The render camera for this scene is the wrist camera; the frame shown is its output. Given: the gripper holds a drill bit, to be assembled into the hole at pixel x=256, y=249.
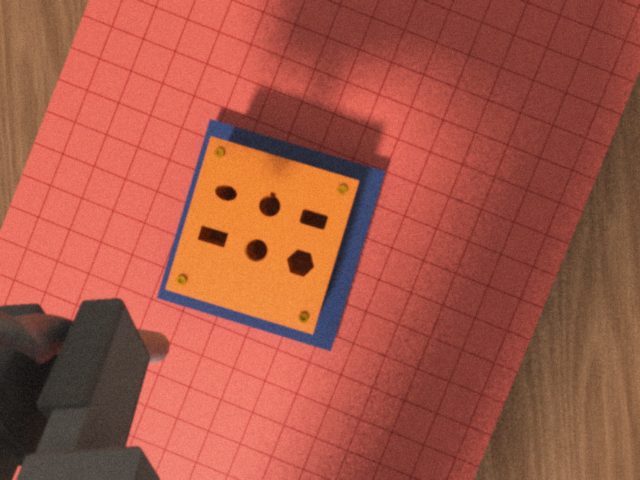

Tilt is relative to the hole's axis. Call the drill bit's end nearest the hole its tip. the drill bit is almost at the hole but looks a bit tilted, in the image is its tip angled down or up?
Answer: its tip is angled down.
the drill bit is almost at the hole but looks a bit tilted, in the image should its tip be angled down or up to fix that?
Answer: its tip should be angled up.
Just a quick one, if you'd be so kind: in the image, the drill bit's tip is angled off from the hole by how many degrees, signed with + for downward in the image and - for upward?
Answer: +14°
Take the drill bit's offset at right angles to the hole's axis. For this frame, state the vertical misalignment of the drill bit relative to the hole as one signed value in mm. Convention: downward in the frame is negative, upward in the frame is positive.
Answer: -24.3 mm
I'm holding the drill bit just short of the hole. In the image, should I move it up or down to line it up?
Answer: up
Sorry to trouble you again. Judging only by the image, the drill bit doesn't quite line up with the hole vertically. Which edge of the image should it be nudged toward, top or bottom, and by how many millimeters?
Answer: Top, 24.3 mm
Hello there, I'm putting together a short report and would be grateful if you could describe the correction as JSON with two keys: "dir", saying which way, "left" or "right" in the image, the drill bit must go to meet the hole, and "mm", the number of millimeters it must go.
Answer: {"dir": "right", "mm": 17.0}
